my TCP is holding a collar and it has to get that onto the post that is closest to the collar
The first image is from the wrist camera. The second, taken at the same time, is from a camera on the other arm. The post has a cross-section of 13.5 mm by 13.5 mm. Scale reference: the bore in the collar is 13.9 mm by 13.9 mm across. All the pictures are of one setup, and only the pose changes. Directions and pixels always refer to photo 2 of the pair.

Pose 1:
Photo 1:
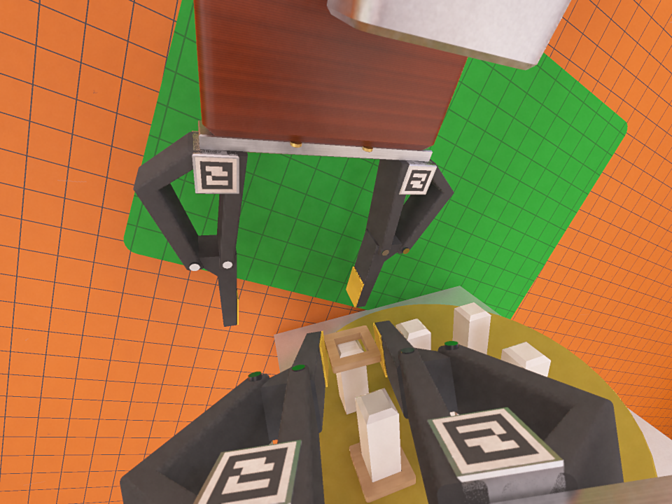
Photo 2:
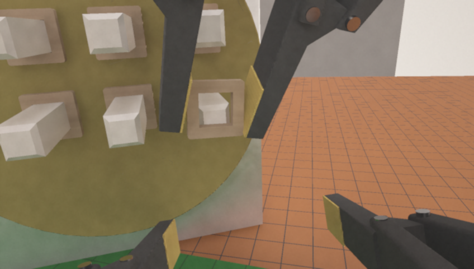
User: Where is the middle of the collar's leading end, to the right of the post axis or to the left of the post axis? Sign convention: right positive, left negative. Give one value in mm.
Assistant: 0

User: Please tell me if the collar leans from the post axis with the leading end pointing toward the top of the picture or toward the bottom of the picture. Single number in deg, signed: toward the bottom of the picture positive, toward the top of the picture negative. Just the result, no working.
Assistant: 0.4

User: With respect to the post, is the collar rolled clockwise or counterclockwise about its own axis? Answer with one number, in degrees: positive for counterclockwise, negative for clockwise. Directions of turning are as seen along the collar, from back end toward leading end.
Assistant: -3.5

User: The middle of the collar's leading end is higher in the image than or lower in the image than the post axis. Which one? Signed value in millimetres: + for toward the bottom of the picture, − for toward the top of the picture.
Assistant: -6
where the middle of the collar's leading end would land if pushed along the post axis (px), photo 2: (213, 107)
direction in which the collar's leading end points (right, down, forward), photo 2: [-0.26, -0.31, 0.92]

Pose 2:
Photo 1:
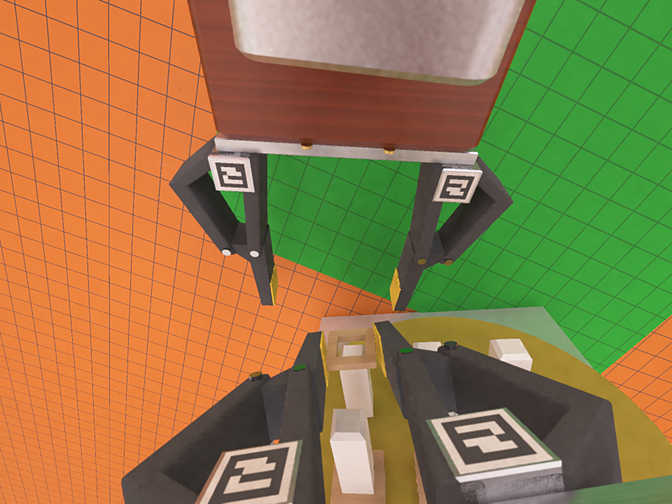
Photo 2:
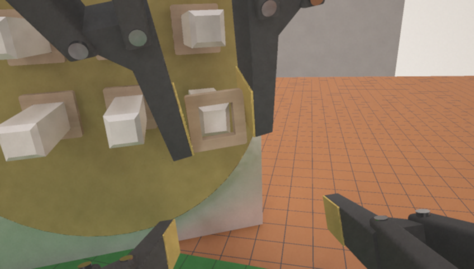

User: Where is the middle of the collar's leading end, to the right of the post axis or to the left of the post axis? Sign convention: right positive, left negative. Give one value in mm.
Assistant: 0

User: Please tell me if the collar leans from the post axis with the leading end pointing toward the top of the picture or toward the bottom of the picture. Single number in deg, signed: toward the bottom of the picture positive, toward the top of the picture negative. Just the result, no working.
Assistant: 0.6

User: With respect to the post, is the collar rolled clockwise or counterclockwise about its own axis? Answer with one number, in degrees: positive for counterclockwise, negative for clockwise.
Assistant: 2.5

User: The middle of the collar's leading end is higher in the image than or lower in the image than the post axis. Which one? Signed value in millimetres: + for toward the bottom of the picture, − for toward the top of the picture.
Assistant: -2
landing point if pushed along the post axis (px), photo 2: (214, 117)
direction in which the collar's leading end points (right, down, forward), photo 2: [-0.25, -0.31, 0.92]

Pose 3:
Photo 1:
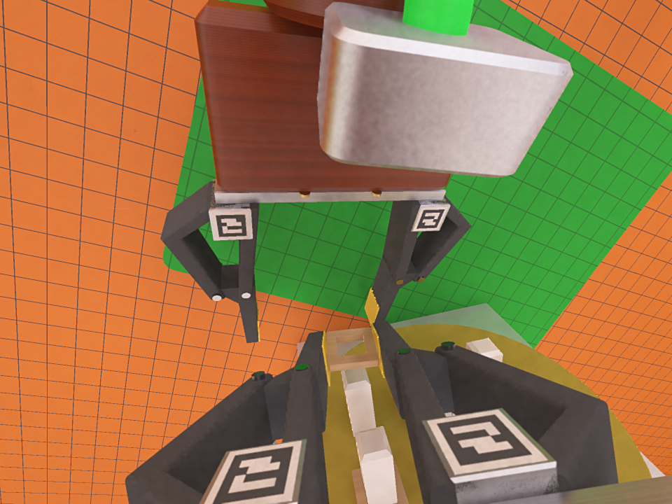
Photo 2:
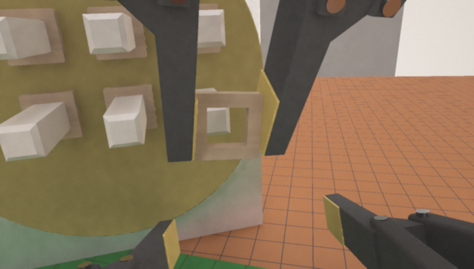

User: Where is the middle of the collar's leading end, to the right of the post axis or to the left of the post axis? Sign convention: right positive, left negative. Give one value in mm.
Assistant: 0

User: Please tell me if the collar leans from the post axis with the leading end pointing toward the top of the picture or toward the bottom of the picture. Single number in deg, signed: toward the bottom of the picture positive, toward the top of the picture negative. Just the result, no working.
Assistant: -0.4

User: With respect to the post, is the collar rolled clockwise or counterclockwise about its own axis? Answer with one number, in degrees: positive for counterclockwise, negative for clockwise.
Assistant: -4.8

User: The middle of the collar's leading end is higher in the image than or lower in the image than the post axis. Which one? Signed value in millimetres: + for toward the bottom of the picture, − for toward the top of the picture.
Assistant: -5
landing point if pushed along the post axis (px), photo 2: (214, 109)
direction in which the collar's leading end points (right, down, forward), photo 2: [-0.18, -0.33, 0.93]

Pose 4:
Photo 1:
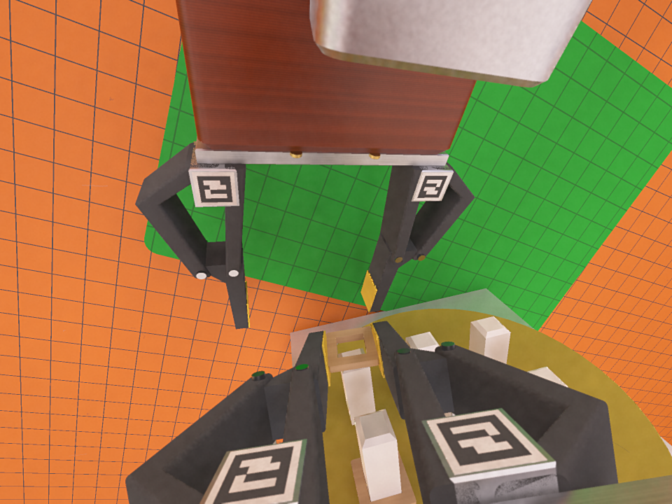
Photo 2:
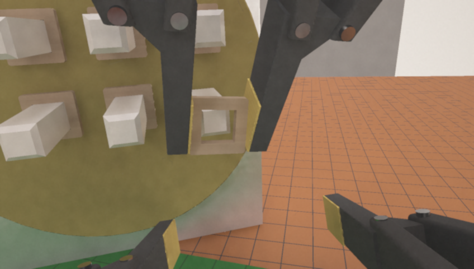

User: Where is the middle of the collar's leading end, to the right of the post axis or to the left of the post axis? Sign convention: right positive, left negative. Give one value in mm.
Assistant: 0

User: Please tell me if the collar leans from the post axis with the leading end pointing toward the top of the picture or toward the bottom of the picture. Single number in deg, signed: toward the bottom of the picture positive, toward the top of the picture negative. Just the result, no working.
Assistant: 0.0

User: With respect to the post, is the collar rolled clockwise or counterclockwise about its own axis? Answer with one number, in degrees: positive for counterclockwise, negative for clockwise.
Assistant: -6.3

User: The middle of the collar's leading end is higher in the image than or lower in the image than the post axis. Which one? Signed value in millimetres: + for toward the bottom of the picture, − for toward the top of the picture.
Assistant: 0
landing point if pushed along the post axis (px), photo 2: (215, 121)
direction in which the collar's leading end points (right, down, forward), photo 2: [-0.25, -0.32, 0.92]

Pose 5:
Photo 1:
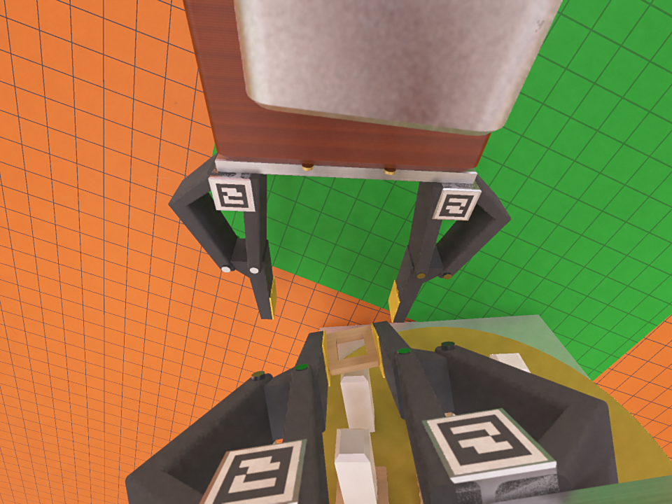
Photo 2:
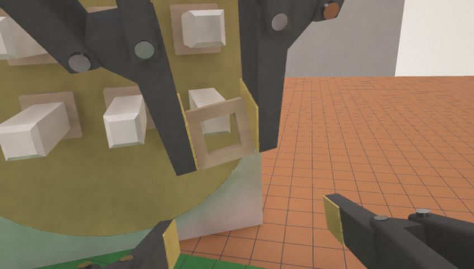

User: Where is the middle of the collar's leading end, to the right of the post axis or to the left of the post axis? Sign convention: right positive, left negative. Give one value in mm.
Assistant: 0

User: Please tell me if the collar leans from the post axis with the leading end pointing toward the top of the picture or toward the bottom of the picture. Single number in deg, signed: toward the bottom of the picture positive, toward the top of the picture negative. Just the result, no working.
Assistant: 4.3

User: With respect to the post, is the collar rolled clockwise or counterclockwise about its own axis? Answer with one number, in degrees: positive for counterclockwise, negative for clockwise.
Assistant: 8.2

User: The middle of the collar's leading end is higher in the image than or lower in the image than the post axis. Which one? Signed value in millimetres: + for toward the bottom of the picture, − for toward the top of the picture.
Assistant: 2
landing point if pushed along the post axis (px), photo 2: (215, 125)
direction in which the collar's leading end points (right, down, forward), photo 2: [-0.29, -0.24, 0.93]
